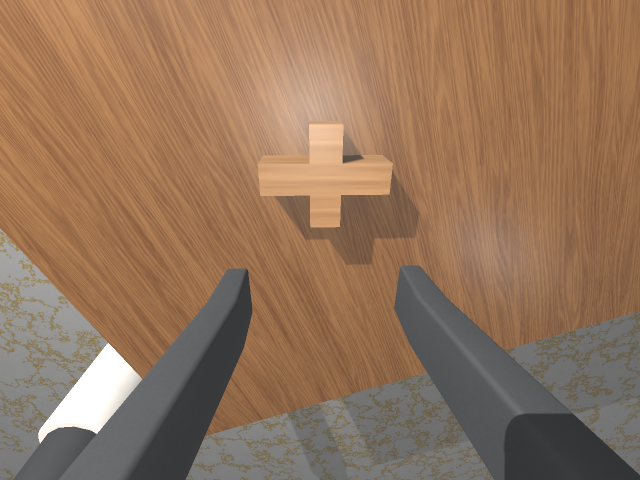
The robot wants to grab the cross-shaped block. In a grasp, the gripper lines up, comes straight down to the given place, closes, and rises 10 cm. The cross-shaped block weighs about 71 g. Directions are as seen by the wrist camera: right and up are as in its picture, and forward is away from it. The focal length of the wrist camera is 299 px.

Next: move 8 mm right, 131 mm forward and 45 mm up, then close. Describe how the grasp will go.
It's held firmly, and lifts cleanly.

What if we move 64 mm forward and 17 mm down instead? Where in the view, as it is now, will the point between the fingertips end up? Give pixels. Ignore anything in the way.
(322, 299)

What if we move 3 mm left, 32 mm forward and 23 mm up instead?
(317, 236)

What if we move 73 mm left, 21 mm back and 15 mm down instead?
(117, 343)

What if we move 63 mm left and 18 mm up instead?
(176, 246)
